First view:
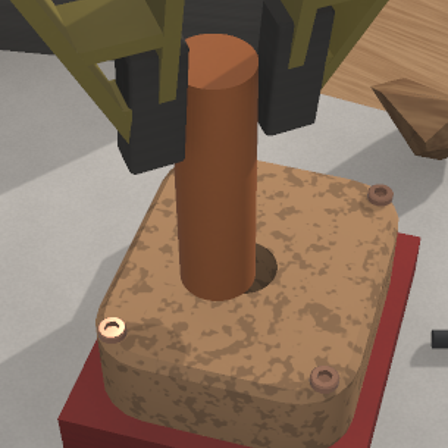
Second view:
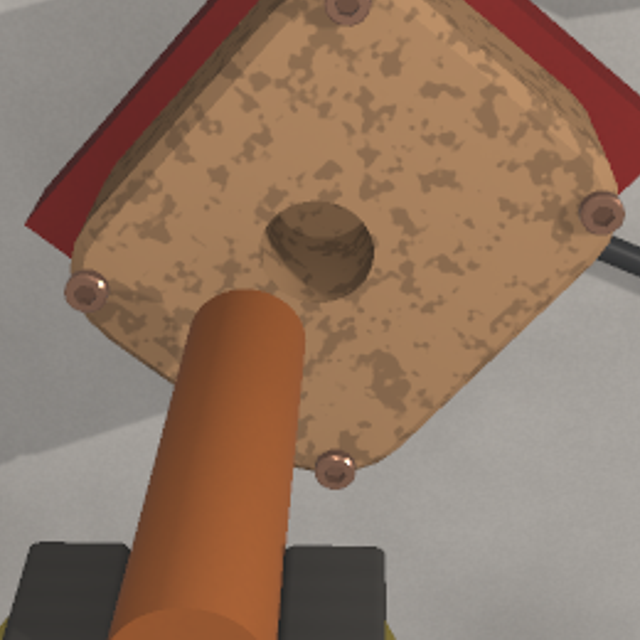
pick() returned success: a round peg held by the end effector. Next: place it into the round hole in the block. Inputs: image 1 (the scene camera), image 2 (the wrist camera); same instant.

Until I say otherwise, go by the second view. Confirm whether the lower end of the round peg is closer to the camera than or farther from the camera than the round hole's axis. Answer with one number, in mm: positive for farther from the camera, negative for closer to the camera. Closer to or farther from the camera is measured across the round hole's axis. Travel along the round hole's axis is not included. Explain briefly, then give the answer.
The second view: tip at (247, 340), round hole at (316, 252)
The first view: tip at (217, 272), round hole at (241, 266)
Let g be the gap along the axis, d the offset away from the second view's camera, and s the offset to the right in the second view
s ≈ -7.1 mm
In the second view it looks 11.3 mm out along the axis: 0.48 g + 0.87 d + 0.04 s = 11.3
In the first view it looks -1.1 mm out along the axis: 0.67 g - 0.71 d + 0.21 s = -1.1
Solving: g = 9.3 mm, d = 8.2 mm
Answer: 8.2
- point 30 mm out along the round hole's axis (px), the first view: (241, 157)
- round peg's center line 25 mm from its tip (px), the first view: (215, 177)
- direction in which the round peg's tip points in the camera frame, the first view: [-0.05, 0.67, 0.74]
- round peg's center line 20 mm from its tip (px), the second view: (228, 445)
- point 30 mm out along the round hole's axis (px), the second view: (303, 393)
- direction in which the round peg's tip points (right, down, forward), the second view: [0.01, -0.33, 0.94]
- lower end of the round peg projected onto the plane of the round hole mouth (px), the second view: (254, 301)
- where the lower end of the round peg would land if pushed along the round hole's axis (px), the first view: (218, 303)
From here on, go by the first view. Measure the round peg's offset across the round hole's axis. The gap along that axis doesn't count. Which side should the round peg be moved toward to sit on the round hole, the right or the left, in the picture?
right
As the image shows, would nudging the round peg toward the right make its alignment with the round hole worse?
No
